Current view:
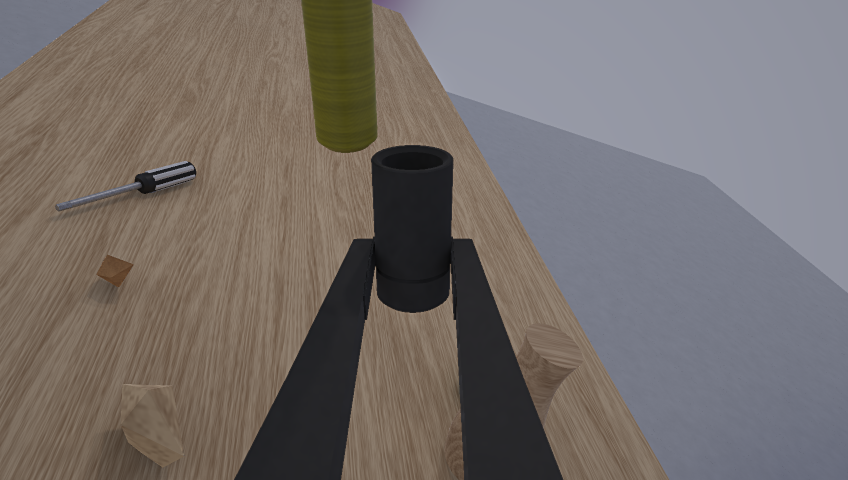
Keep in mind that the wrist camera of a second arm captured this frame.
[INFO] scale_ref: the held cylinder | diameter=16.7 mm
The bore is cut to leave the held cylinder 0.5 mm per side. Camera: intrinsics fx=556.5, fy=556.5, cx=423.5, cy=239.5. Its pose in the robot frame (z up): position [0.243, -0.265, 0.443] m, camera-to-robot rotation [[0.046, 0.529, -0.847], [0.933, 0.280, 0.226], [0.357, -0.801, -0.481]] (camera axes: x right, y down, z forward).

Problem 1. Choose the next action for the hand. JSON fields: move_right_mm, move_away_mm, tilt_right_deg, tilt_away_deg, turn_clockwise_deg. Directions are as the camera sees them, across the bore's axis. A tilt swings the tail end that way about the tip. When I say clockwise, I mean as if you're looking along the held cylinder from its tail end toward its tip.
{"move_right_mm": 18.0, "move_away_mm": 1.6, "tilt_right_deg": 0, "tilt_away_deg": 8, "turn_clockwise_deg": 0}

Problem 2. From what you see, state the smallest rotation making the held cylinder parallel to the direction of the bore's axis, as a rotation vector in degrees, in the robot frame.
[0, -8, -3]

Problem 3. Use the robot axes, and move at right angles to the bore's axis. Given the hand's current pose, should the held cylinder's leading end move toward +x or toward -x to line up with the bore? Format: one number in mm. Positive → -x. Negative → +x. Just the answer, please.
2.2

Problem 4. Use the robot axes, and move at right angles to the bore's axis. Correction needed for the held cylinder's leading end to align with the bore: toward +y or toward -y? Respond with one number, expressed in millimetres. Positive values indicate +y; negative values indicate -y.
16.9

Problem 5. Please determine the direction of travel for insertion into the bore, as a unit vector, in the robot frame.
[0.08, 0.35, -0.93]

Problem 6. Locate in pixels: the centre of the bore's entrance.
(412, 157)

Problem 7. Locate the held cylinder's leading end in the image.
(347, 142)

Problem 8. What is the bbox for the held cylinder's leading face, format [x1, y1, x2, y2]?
[324, 132, 370, 152]

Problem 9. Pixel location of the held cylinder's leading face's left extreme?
(324, 142)

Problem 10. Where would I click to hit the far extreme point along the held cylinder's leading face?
(348, 132)

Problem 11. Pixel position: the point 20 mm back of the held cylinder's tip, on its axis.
(342, 71)

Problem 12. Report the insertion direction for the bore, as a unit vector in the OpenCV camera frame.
[0.00, 0.89, 0.46]

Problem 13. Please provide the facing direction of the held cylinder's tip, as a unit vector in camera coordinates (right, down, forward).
[-0.01, 0.81, 0.59]

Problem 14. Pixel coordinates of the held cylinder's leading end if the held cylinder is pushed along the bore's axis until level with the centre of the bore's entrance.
(348, 160)
